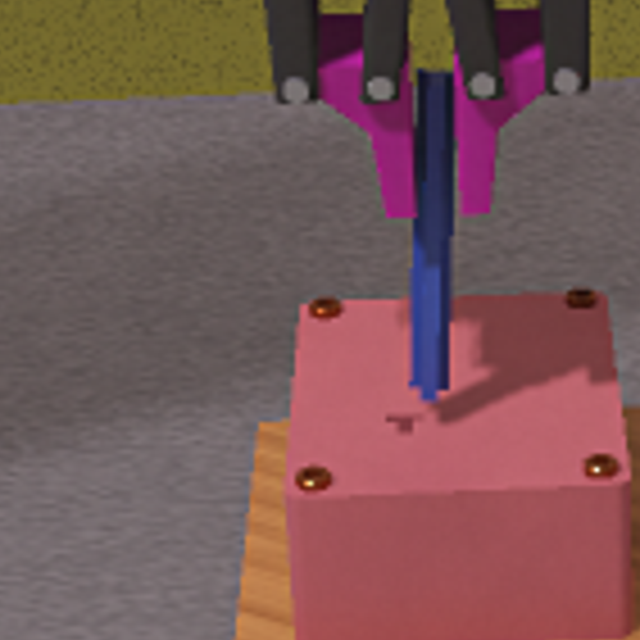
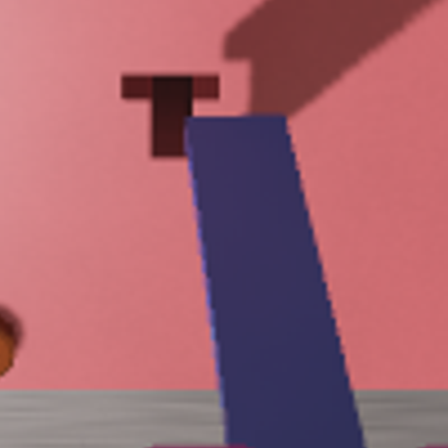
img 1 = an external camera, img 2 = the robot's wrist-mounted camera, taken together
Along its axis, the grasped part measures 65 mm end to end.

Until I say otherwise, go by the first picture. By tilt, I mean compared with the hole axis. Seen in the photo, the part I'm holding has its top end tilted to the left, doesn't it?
No

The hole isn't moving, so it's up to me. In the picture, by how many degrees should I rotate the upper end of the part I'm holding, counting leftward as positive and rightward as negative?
4°

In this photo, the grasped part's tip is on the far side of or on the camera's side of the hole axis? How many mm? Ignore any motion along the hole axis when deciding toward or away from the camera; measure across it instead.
0.0 mm

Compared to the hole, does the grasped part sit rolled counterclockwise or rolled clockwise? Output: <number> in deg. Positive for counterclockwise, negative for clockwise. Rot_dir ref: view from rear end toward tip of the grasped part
0

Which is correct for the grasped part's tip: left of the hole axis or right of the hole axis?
right
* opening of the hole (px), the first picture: (405, 424)
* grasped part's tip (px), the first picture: (429, 393)
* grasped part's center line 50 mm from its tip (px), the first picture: (434, 153)
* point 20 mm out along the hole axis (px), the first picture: (400, 331)
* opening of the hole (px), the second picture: (171, 117)
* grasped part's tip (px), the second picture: (234, 158)
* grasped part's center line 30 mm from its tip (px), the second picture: (281, 416)
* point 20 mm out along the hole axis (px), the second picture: (169, 259)
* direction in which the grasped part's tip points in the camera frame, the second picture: [-0.06, -0.51, 0.86]
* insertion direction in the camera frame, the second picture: [0.00, -0.51, 0.86]
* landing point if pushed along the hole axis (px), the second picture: (232, 115)
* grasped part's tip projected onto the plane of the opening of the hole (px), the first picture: (430, 423)
